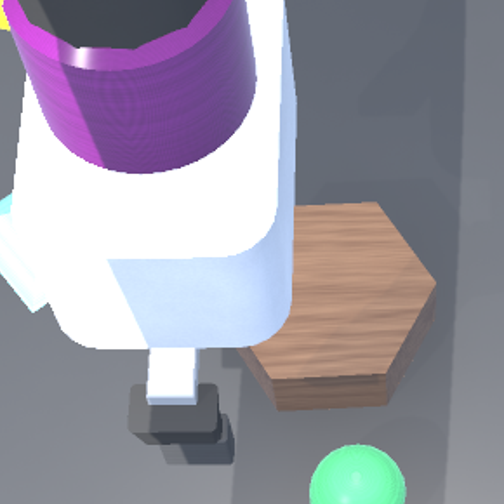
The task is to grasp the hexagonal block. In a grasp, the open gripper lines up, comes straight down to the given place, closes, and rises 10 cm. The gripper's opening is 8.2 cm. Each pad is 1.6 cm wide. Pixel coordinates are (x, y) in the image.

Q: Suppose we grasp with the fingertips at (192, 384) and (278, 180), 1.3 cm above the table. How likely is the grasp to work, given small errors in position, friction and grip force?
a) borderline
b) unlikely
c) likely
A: a
